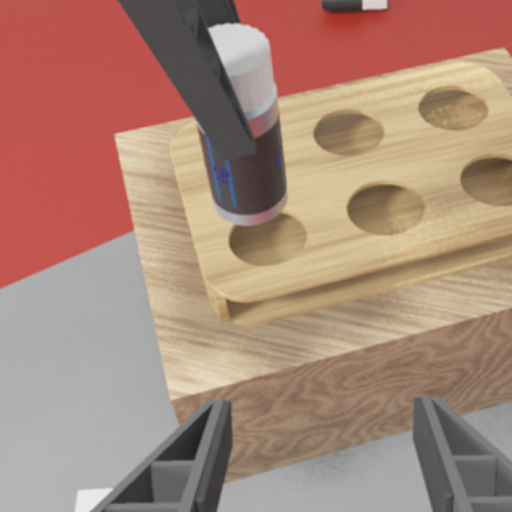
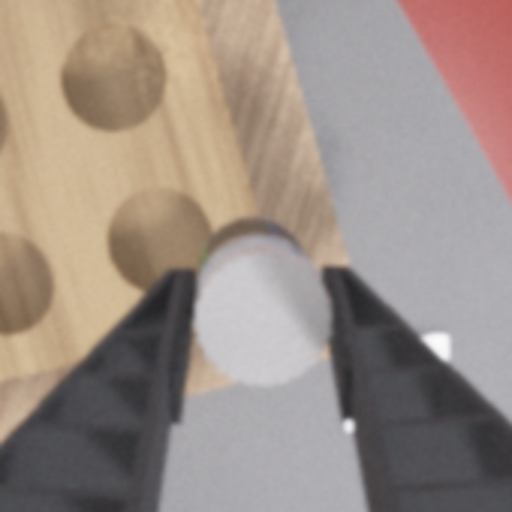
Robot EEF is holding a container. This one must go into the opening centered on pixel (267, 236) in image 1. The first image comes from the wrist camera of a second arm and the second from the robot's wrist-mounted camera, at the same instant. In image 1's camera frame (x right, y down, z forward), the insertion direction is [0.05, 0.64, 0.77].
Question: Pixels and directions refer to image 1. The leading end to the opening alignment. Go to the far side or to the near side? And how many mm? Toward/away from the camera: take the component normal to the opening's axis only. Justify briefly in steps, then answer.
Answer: Leading end at (251, 201), opening at (267, 236)
Gap along the axis ≈ 41.3 mm
Pushed straight in, it lands at (264, 288)
Its miss has a component of 51.5 px to the near side
Scale that way ≈ 2.15 px/mm
Offset = 51.5 / 2.15 = 24.0 mm
Answer: far side, 24.0 mm

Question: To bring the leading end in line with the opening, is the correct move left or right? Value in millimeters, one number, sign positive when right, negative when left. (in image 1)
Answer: 3.6

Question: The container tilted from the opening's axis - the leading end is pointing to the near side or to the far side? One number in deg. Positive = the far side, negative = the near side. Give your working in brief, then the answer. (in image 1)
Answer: If it were straight, the container would be seen about 46° from end-on
It's seen about 44° from end-on
Its tail end leans 46 - 44 = 2° to the near side, so its leading end points to the far side
Answer: 2

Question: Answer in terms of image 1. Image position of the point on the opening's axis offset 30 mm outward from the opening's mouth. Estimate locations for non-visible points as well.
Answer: (258, 174)

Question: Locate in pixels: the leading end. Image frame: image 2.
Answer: (251, 266)

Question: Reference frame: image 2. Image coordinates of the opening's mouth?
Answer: (159, 241)

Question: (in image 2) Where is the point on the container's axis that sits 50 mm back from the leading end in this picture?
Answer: (262, 313)

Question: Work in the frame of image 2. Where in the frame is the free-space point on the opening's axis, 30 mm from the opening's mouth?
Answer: (146, 257)

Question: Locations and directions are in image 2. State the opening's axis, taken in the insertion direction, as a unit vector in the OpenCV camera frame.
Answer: [0.00, -0.02, 1.00]

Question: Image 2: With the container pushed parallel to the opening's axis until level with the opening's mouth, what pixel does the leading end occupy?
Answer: (252, 242)

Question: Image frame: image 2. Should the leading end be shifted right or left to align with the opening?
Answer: left
